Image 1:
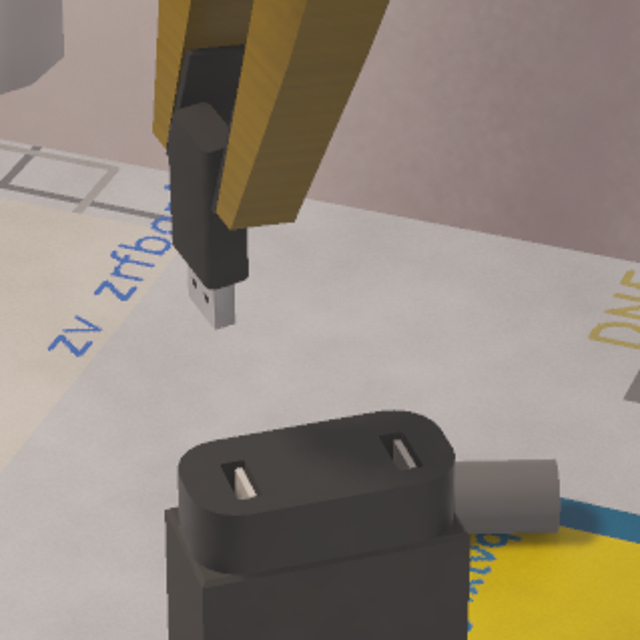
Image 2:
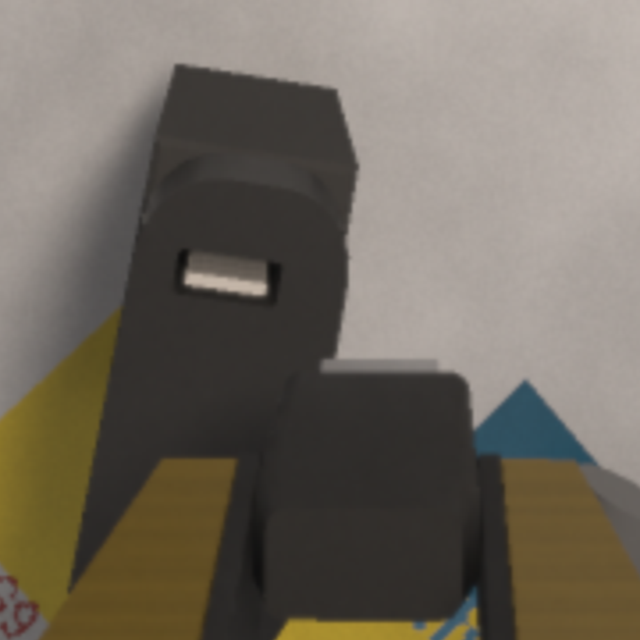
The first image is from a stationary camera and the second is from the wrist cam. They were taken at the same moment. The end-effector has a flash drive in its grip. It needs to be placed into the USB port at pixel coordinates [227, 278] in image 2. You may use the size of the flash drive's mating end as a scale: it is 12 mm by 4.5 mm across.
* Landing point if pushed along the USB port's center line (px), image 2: (360, 290)
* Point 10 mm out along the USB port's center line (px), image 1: (240, 437)
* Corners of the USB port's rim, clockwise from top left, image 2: (178, 248), (283, 263), (275, 308), (170, 293)
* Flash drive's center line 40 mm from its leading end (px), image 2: (365, 544)
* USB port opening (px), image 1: (241, 479)
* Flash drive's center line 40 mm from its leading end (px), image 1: (206, 143)
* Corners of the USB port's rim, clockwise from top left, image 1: (219, 464), (244, 459), (263, 495), (238, 500)
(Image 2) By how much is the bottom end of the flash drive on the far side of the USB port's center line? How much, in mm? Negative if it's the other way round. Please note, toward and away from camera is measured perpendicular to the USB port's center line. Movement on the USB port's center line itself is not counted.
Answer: 4
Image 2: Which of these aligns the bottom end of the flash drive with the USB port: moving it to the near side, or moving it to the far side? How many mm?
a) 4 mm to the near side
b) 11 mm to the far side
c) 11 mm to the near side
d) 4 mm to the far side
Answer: a
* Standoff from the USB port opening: 29 mm
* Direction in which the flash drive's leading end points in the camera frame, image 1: [0.05, 0.77, 0.63]
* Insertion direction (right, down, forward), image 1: [0.04, 0.85, 0.53]
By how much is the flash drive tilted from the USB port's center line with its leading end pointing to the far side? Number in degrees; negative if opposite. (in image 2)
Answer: 4
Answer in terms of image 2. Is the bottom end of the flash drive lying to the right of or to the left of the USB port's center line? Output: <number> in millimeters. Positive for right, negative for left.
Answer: 16
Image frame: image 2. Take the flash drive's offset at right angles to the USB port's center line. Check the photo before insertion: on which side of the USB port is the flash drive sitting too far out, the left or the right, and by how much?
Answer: The right, 16 mm
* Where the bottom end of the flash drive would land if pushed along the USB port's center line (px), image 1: (214, 435)
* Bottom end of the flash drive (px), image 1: (211, 310)
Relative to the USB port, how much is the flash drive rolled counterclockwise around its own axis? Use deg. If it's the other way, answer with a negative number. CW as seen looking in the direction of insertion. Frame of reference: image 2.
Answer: 9
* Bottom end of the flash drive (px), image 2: (379, 382)
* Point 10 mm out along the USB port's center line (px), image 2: (225, 305)
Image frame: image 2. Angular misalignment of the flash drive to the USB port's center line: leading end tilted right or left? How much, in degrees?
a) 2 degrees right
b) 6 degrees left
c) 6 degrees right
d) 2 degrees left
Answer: c
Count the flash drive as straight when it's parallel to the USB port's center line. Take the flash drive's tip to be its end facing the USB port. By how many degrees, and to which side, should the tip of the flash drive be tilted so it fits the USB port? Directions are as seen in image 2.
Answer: 6° to the left
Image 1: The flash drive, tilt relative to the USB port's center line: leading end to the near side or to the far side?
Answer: Far side
